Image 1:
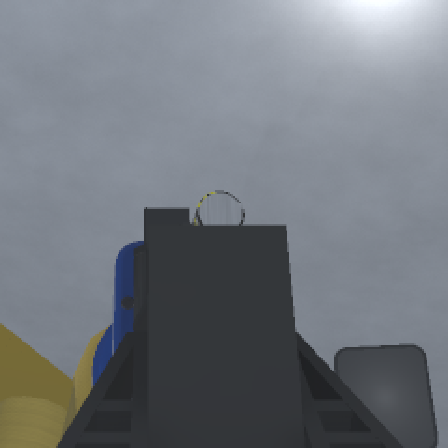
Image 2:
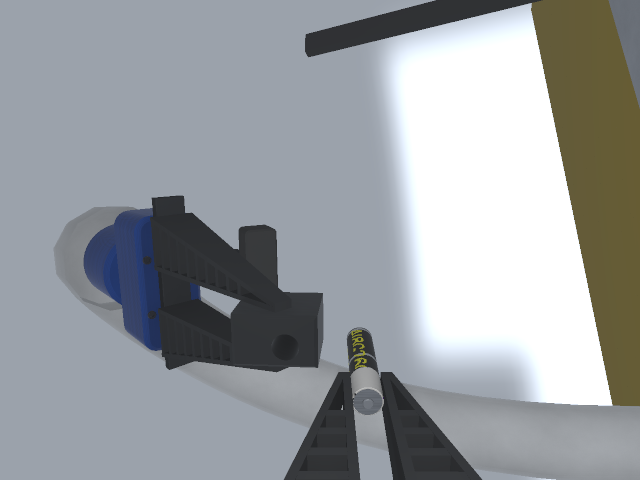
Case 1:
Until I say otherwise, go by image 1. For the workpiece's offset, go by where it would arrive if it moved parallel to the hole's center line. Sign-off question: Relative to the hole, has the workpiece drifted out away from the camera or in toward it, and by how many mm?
Out away from the camera, 32.2 mm
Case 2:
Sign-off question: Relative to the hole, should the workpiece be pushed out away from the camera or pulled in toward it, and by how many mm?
In toward the camera, 32.2 mm
